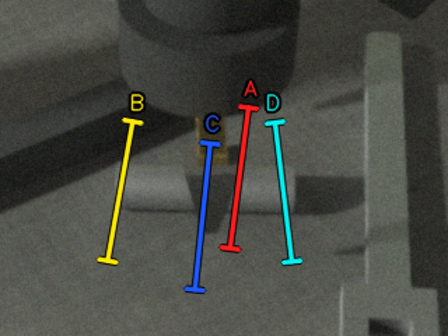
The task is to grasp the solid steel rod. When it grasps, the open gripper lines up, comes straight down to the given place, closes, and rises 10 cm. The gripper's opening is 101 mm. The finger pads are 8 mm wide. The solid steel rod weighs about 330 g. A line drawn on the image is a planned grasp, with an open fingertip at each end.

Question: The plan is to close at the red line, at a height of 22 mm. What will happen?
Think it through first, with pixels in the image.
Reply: Open fingertips: (230, 248) and (248, 107)
Way in: clear.
The fingers overlap it by 2 mm from their tips.
They meet a corner or a slope.
That's too steep for friction to hold.
Answer: It slips out of the fingers as they lift.
